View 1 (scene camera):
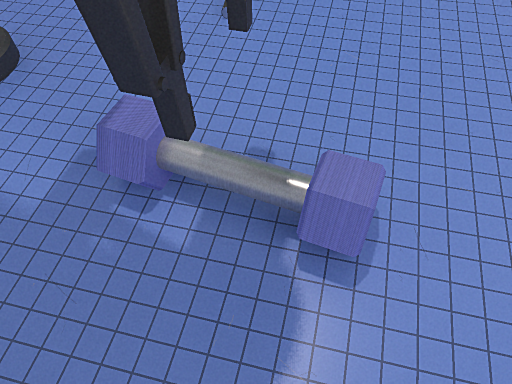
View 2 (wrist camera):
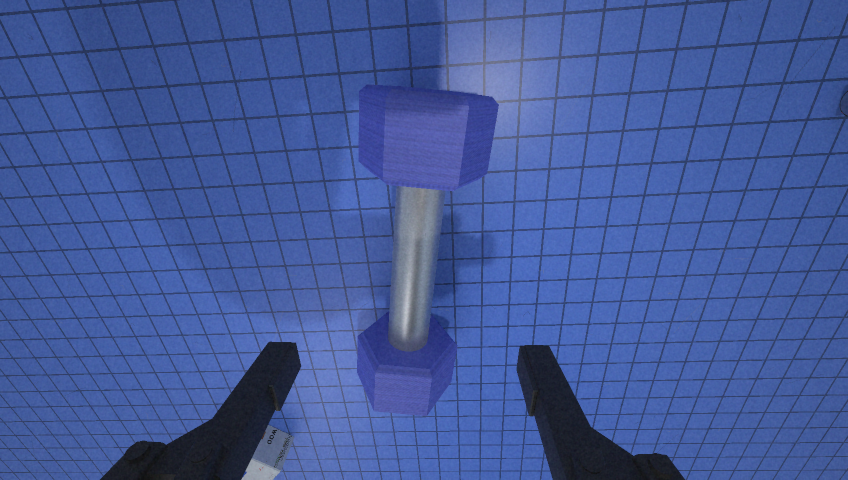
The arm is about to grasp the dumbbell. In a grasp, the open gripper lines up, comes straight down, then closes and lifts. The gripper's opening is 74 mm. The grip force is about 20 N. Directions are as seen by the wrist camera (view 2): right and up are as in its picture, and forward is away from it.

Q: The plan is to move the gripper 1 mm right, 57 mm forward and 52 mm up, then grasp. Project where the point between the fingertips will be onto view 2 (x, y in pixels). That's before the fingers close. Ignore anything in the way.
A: (415, 214)

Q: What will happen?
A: It swings in the fingers, since they grip too far from its center of mass.

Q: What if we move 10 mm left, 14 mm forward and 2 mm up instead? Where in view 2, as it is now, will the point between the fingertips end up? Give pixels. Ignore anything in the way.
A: (383, 338)

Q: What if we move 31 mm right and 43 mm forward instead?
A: (478, 324)

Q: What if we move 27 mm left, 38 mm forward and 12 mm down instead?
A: (350, 353)

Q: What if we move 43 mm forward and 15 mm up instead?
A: (411, 292)

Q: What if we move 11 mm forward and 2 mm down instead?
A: (408, 351)

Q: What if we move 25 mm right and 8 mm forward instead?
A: (477, 348)

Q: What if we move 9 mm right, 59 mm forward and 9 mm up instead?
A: (430, 299)

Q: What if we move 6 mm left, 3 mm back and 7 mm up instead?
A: (389, 337)
